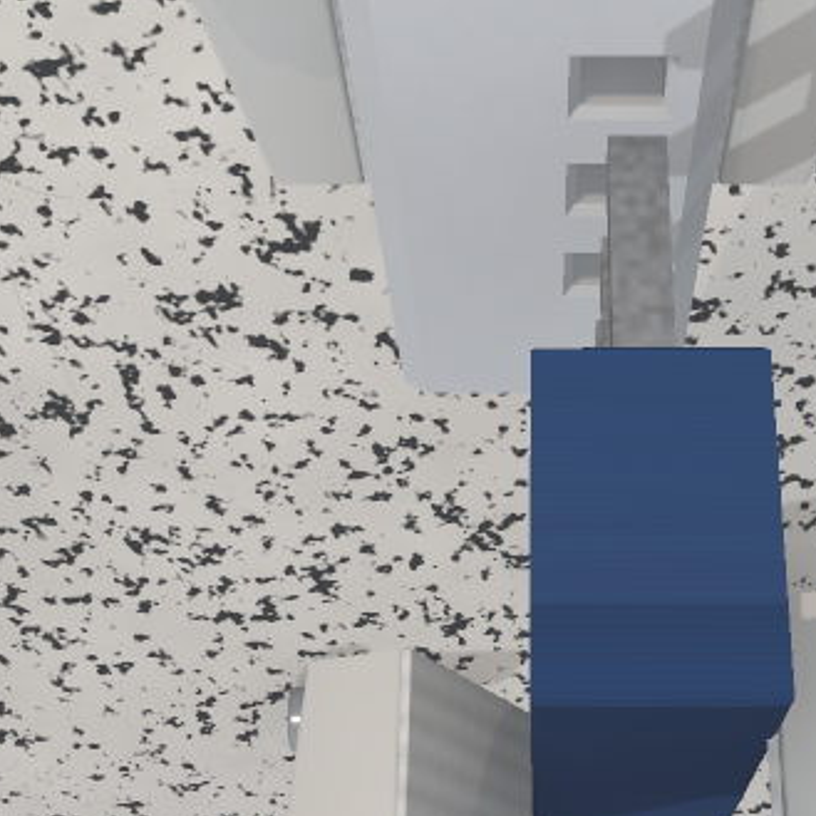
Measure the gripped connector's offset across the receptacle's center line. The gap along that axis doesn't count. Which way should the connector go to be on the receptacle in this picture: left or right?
left
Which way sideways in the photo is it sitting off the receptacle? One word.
right
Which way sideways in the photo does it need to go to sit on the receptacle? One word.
left
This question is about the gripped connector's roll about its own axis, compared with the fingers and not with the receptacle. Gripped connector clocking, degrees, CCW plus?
-24°
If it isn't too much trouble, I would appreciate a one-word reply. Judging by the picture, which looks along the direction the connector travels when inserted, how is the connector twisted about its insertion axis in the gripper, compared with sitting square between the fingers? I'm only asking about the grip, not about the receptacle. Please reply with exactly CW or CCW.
CW
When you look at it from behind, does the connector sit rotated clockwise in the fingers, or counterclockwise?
clockwise
